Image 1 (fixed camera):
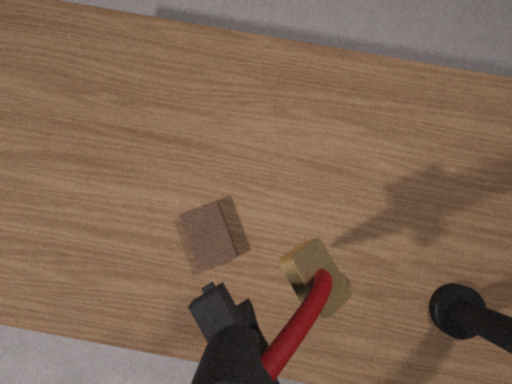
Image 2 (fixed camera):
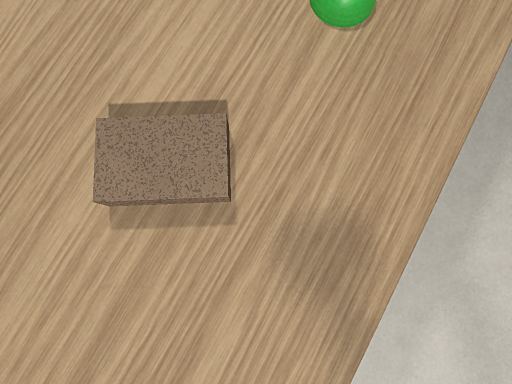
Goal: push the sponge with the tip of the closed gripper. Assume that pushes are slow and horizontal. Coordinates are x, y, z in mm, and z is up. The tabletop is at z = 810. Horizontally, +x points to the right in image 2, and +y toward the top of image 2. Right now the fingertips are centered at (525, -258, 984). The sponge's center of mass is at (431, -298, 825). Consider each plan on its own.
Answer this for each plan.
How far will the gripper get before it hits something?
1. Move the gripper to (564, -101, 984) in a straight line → All the way
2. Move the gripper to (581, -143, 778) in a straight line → About 193 mm
